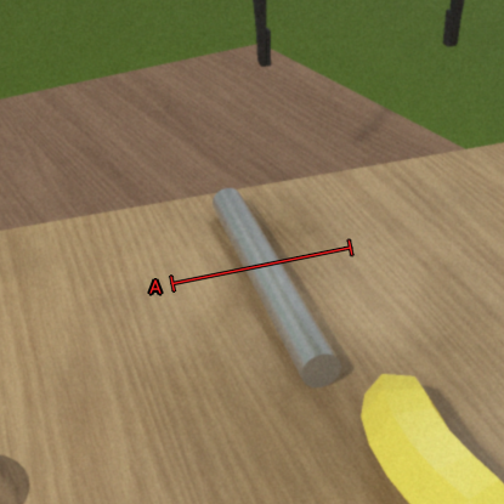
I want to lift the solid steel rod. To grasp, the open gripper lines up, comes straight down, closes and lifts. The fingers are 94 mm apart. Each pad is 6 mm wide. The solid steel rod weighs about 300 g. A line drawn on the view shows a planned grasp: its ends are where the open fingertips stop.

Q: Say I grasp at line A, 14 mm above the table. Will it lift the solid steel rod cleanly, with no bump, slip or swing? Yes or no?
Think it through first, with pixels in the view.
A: Open fingertips: (172, 283) and (350, 247)
Way in: clear.
The fingers overlap it by 3 mm from their tips.
They meet a corner or a slope.
That's too steep for friction to hold.
Answer: No
